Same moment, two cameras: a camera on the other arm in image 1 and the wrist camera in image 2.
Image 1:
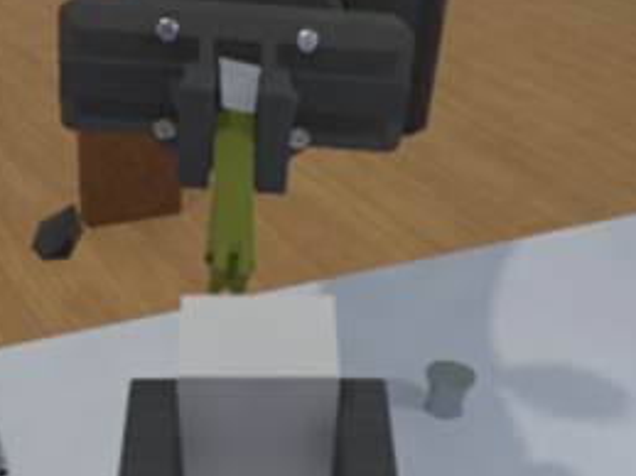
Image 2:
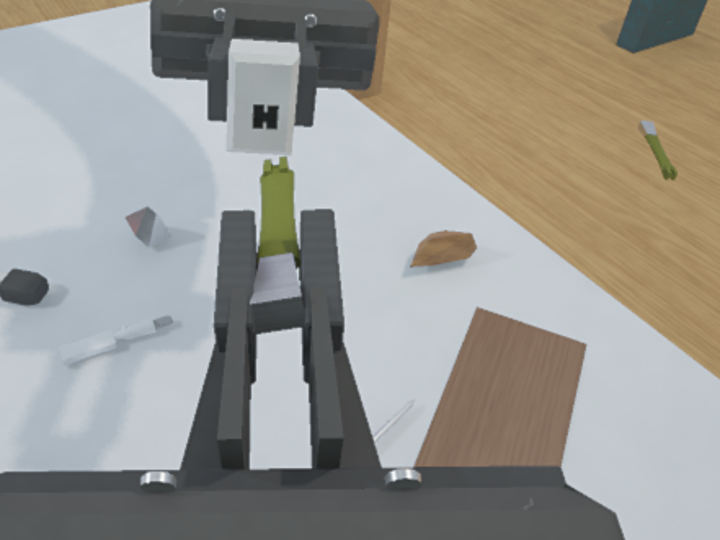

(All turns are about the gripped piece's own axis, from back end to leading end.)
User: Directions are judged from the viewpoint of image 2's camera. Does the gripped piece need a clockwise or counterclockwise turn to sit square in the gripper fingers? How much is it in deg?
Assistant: Clockwise, 10 degrees

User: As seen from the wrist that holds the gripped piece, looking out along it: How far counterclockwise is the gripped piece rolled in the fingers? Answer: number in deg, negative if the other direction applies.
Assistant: +10
